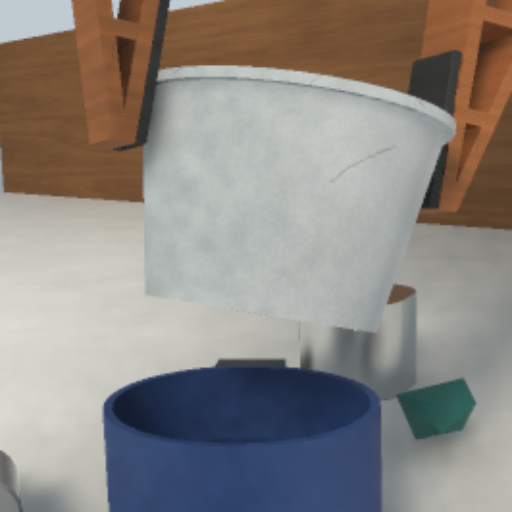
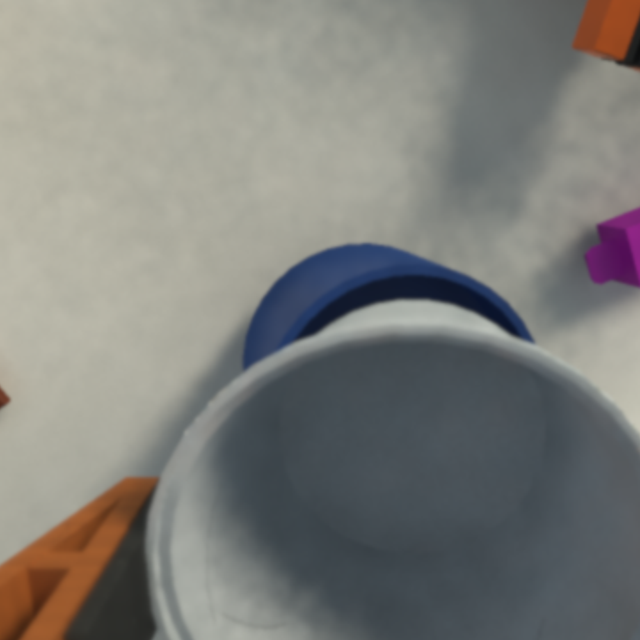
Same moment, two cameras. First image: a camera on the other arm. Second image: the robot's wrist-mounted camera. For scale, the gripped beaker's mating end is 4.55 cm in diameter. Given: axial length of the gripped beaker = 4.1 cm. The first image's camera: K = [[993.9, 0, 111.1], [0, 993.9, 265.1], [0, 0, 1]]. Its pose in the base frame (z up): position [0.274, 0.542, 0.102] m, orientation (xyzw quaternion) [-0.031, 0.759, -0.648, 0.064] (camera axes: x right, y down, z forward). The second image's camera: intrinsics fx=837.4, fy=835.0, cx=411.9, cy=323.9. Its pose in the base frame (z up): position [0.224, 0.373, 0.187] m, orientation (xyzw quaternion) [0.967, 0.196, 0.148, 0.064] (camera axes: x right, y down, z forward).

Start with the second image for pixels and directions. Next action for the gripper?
Swing the gripped beaker's tail end 15° right and 6° toward the top of the picture, pivoting on its leading end. Shift the gripped beaker 4.1 mm right. Then push it straight in.
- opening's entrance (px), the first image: (239, 400)
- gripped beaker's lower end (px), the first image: (258, 313)
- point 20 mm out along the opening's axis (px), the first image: (235, 303)
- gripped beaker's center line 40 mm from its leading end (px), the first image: (290, 114)
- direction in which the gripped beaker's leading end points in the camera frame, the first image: [-0.16, 0.99, -0.02]
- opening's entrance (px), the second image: (409, 411)
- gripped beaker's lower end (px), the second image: (412, 433)
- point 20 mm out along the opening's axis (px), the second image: (440, 445)
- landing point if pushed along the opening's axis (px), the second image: (387, 404)
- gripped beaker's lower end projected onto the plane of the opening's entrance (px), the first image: (261, 400)
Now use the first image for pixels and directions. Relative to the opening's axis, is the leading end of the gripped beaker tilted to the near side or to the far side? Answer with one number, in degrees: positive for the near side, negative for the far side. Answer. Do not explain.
12
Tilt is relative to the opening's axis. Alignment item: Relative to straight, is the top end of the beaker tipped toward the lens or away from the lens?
The top end is tipped 12° away from the lens.
